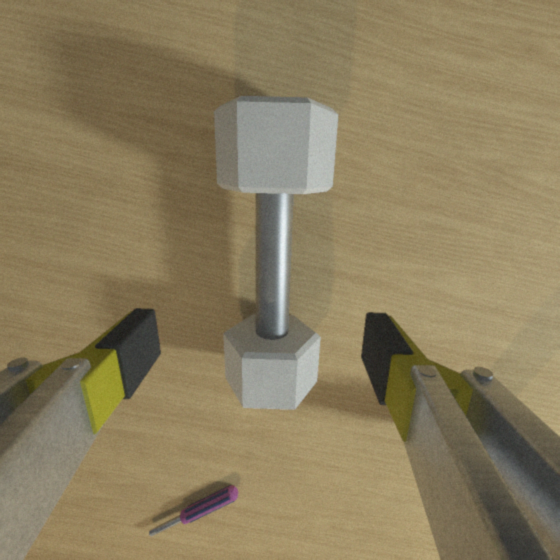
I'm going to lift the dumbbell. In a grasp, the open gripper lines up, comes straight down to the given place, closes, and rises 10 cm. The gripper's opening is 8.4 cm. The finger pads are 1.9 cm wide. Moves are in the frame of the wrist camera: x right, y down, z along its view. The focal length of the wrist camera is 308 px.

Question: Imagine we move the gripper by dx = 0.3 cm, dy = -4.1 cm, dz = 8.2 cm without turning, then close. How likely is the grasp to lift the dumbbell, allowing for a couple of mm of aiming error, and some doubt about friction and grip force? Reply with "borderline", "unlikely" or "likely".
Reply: borderline

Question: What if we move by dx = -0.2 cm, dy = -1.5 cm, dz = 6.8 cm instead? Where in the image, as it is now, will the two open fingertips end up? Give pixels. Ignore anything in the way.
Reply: (197, 289) and (330, 292)

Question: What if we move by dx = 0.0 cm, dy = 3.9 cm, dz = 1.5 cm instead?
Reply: (171, 411) and (354, 415)

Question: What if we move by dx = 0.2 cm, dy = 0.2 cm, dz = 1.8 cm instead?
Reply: (178, 329) and (357, 332)

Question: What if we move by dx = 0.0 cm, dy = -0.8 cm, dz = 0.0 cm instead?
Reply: (158, 313) and (362, 316)
